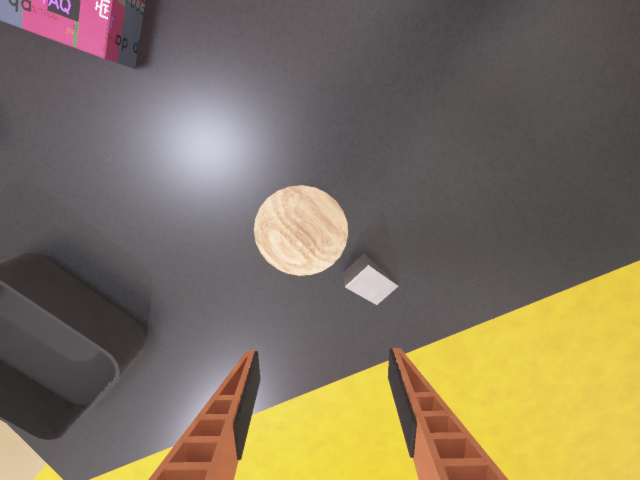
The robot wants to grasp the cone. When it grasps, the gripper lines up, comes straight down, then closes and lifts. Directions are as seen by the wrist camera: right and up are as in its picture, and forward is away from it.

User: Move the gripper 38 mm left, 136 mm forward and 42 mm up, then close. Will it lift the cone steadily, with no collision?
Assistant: No

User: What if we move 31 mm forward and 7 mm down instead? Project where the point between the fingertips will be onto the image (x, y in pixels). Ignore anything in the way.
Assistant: (323, 354)

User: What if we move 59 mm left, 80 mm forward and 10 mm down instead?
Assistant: (232, 333)

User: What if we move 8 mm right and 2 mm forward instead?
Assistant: (342, 362)

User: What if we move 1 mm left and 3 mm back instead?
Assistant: (320, 366)

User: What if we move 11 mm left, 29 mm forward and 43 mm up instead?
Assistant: (301, 257)

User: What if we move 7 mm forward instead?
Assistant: (323, 357)

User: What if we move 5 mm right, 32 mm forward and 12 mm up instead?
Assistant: (333, 316)

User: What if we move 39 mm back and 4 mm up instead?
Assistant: (325, 399)
